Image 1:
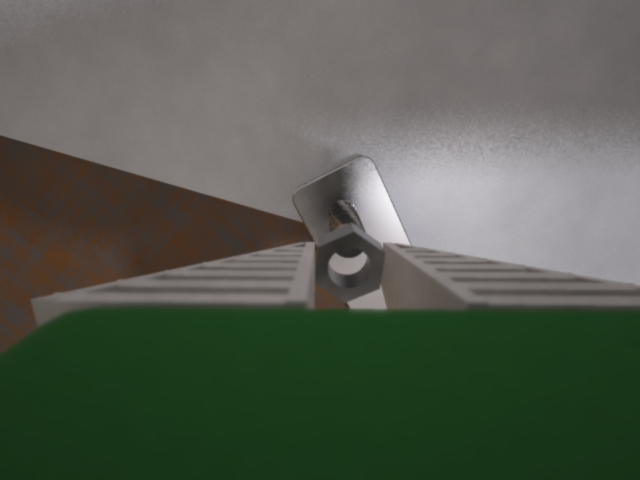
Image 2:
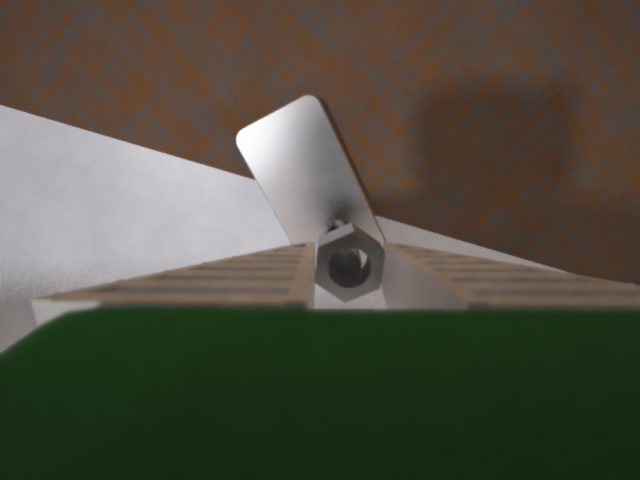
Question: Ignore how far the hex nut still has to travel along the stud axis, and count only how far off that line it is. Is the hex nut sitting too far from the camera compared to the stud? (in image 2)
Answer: No
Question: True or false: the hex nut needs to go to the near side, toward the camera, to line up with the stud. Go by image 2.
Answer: False
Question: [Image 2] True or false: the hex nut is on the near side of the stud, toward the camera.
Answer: True
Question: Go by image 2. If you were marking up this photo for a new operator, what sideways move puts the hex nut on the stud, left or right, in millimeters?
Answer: Left, 1.5 mm
